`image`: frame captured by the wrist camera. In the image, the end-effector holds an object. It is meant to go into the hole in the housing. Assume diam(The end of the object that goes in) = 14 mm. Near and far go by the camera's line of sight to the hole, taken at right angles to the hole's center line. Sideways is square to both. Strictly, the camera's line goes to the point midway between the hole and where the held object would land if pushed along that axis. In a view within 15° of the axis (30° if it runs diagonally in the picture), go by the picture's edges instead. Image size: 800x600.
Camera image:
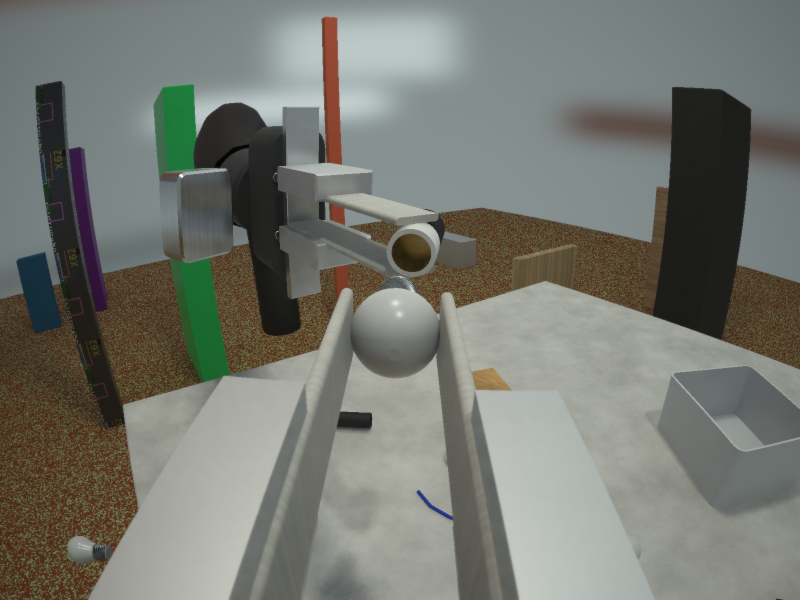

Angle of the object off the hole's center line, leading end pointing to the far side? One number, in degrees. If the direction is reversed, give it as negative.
4

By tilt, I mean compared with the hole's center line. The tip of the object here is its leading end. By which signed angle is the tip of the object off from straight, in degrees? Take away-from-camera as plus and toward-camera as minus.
+4°

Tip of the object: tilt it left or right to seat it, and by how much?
Right by 8°

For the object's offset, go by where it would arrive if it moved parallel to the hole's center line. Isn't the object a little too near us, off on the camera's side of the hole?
No

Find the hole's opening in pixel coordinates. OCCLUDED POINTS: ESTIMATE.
[411, 253]

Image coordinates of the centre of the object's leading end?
[397, 294]

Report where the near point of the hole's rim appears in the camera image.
[420, 236]

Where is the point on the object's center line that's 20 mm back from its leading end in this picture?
[396, 319]

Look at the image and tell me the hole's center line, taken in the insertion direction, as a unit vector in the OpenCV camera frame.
[0.17, -0.37, 0.91]

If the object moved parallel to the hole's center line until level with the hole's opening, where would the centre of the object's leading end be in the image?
[409, 271]

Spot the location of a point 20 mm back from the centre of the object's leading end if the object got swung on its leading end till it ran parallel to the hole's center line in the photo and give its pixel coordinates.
[385, 319]
